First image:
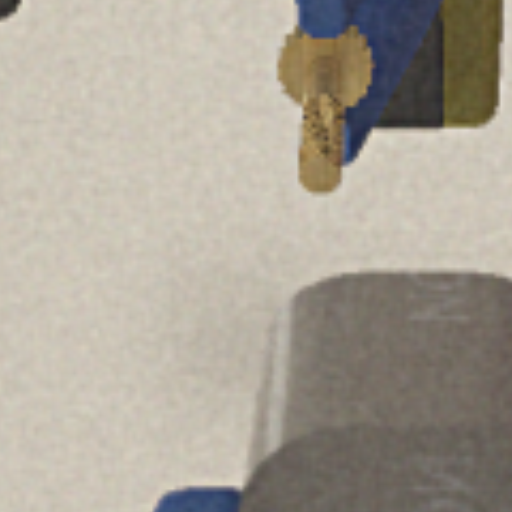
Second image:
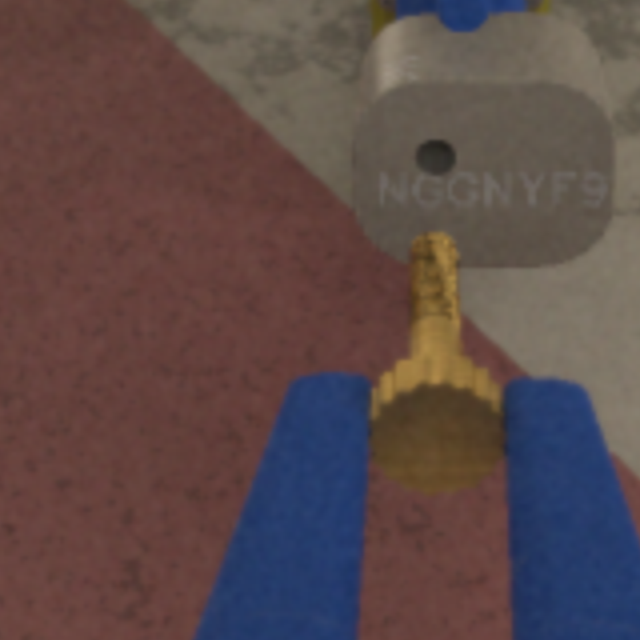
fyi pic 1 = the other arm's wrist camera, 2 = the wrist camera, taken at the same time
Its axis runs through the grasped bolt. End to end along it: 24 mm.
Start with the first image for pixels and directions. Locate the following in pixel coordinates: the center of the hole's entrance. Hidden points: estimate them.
[386, 365]
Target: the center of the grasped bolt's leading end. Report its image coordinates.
[320, 177]
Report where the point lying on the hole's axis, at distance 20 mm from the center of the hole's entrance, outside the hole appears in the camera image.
[390, 213]
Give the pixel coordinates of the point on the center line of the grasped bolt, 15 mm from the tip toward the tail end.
[323, 98]
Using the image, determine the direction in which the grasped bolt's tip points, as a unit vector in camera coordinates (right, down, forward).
[0.04, 0.44, -0.90]
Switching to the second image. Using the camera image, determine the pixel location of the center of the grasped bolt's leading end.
[433, 250]
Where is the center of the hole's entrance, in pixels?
[435, 157]
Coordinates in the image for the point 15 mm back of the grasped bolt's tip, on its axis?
[435, 360]
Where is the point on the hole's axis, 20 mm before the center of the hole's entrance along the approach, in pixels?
[433, 271]
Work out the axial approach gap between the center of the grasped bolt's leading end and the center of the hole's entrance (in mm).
26.0 mm
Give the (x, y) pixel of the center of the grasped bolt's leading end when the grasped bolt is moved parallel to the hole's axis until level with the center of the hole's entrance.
[436, 103]
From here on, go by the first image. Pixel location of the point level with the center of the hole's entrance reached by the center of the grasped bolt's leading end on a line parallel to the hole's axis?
[299, 367]
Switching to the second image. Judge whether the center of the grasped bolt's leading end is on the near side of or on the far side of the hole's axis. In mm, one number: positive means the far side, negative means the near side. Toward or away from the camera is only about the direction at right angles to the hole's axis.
-6.3
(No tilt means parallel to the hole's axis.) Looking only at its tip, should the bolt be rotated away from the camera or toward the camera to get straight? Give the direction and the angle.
Toward the camera, 2°
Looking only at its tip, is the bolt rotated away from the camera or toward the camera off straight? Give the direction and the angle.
Away from the camera, 2°
